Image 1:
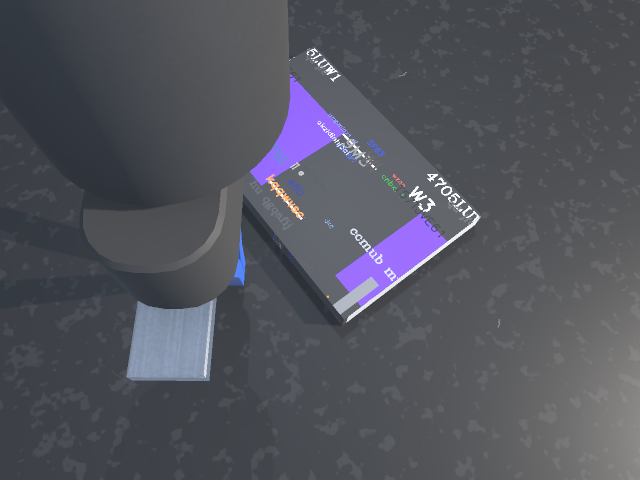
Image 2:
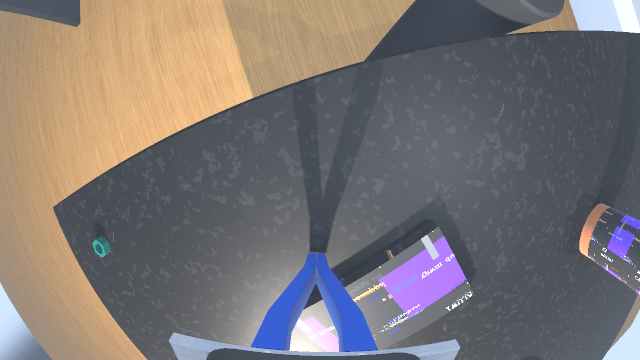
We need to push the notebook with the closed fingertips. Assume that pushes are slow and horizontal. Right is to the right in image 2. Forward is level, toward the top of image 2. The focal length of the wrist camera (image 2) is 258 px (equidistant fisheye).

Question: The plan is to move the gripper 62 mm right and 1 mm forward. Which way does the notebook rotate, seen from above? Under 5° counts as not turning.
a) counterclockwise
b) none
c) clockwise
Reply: c

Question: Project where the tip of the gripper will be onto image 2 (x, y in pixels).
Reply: (407, 257)

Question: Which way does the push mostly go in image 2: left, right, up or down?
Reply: right

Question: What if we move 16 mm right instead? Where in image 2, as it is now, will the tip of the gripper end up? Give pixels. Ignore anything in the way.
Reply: (340, 261)
